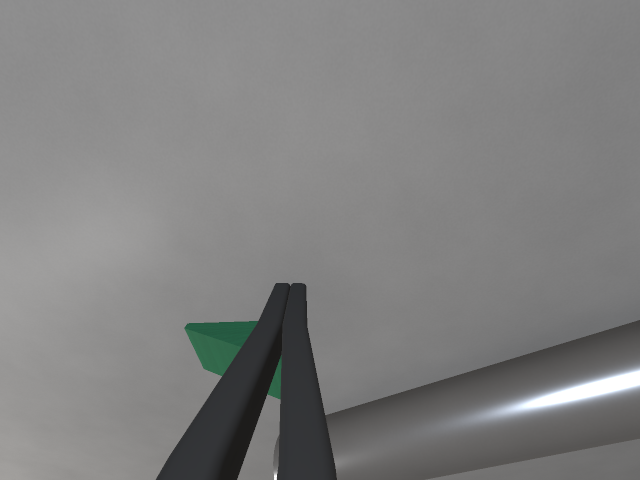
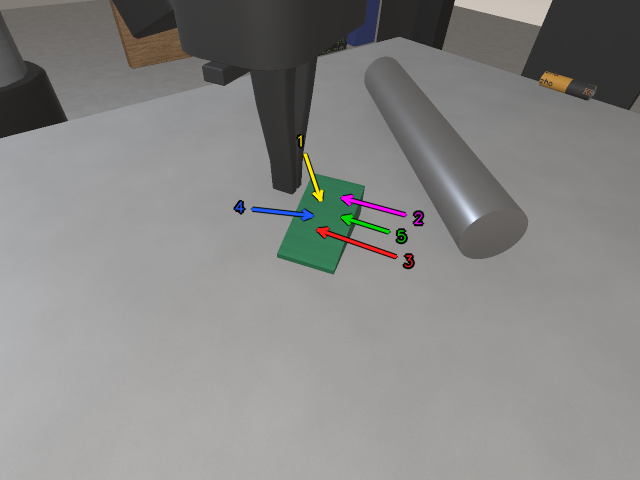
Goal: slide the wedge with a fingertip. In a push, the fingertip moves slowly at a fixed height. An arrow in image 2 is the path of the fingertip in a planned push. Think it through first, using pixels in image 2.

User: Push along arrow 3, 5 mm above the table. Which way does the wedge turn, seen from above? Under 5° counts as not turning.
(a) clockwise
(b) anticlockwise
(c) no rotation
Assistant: Center of mass: (326, 217)
Path: (395, 256) to (318, 230)
Looking along the push, its line passes 9 mm left of the center of mass.
Pushing on the left turns it clockwise.
Answer: a
